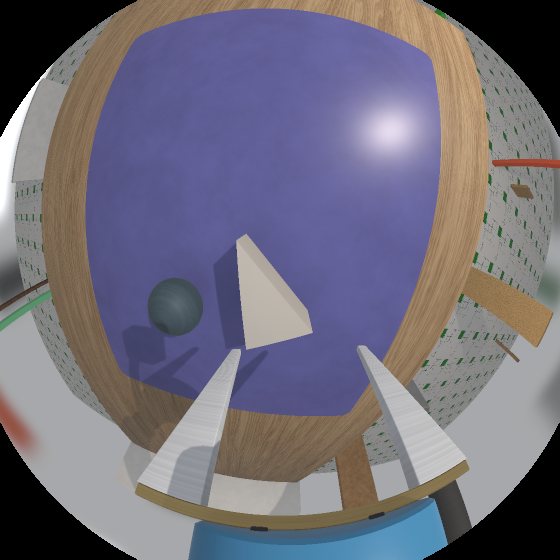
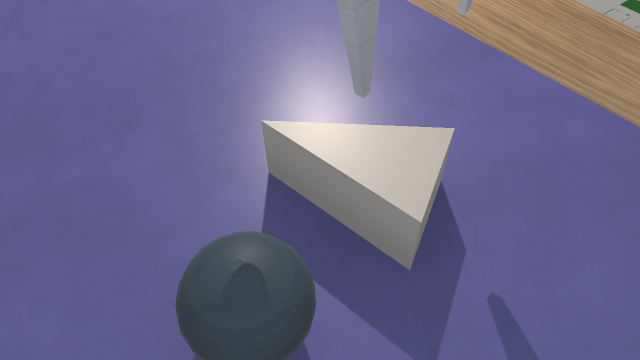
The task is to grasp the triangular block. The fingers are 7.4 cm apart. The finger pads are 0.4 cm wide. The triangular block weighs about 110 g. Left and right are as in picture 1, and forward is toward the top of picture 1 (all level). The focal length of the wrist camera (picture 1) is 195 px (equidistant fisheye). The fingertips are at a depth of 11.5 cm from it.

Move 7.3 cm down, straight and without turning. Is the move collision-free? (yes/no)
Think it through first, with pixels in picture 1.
Path of the gripper's tip: [300, 351] to [294, 300]
Height above the table: 8.8 cm to 1.6 cm
After 4.7 cm, a finger hits the triangular block at [250, 312].
Answer: no

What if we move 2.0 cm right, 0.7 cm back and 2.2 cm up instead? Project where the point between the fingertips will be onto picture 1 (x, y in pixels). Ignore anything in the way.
[337, 383]

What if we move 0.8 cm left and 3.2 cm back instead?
[286, 384]

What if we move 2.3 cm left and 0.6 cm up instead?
[262, 357]

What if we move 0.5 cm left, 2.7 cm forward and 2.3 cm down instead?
[292, 296]

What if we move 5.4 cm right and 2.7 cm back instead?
[369, 373]

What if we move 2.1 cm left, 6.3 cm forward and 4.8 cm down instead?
[268, 235]

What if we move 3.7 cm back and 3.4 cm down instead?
[294, 357]
